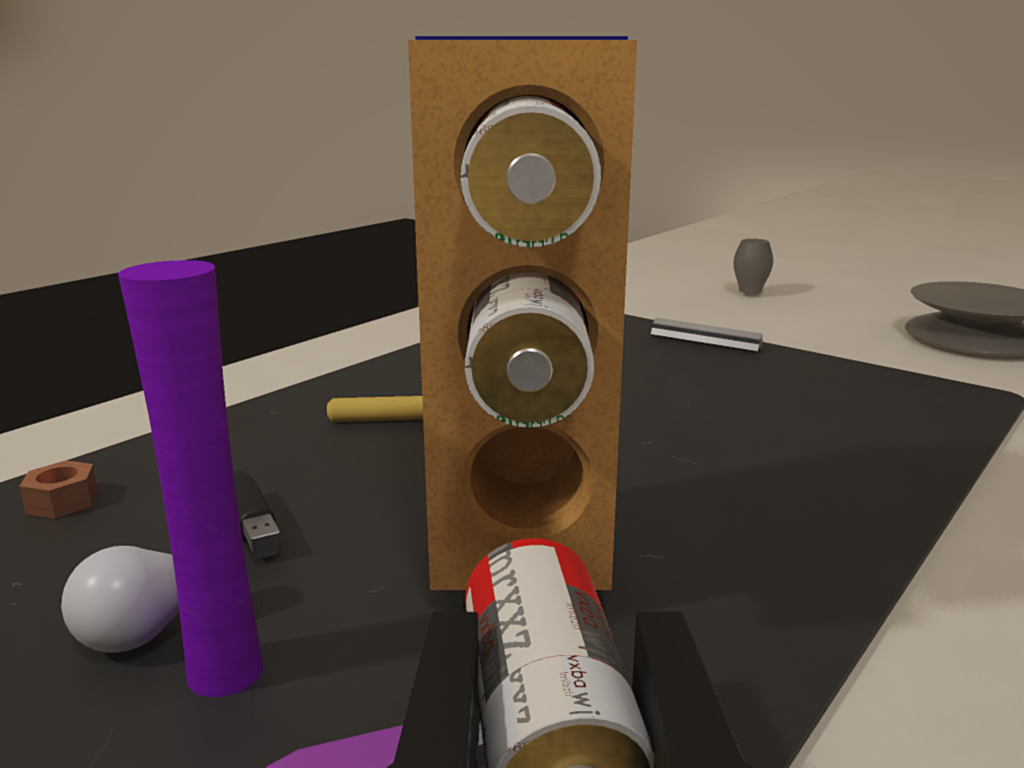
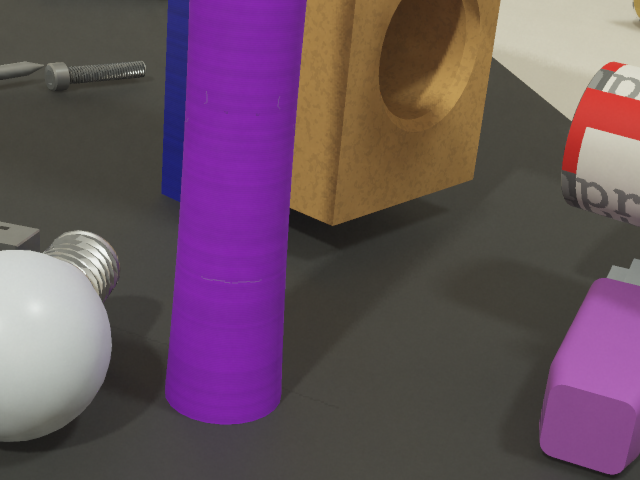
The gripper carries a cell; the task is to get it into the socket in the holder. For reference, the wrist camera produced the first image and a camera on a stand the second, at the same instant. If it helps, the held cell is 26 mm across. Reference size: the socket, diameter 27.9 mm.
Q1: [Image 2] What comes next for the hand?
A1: Swing the cell's rear end 7 degrees closer to the camera, pivoting on its tip. Shift the cell 6.3 mm up in the image and 1.6 mm closer to the camera. Then push it straight in.
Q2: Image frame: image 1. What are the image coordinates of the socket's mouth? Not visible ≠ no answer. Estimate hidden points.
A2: (527, 482)
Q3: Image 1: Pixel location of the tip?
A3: (528, 592)
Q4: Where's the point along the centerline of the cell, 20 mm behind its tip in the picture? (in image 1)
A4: (543, 656)
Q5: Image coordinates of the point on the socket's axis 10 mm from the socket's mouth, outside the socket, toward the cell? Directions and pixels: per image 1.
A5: (527, 502)
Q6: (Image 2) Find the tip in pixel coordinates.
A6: (592, 134)
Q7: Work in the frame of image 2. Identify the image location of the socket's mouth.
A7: (431, 52)
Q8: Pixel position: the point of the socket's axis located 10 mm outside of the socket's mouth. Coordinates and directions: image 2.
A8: (474, 64)
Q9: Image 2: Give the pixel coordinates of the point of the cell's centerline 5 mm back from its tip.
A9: (619, 141)
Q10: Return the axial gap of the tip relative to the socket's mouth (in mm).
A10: 36.4
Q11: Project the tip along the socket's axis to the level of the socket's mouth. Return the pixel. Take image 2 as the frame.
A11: (427, 85)
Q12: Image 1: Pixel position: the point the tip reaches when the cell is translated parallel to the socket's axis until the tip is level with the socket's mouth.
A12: (526, 506)
